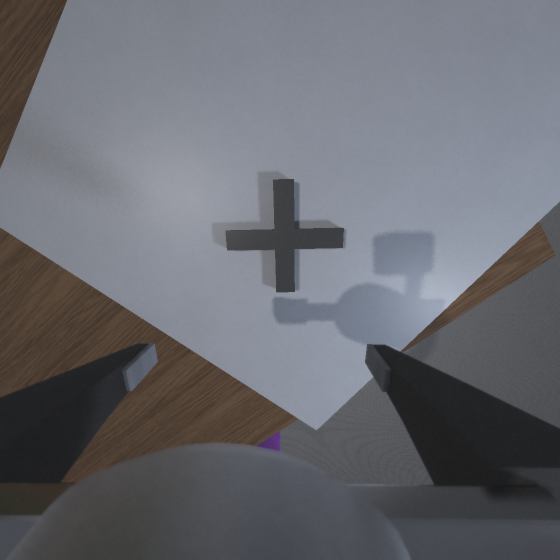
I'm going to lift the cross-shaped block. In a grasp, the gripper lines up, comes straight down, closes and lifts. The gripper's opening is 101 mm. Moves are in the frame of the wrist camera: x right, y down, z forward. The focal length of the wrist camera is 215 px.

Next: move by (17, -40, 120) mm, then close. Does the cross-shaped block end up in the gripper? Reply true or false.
true

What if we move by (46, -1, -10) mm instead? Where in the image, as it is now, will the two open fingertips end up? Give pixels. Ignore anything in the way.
(247, 358) and (480, 359)

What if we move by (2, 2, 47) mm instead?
(197, 332) and (341, 332)

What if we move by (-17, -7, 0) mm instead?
(122, 337) and (330, 338)
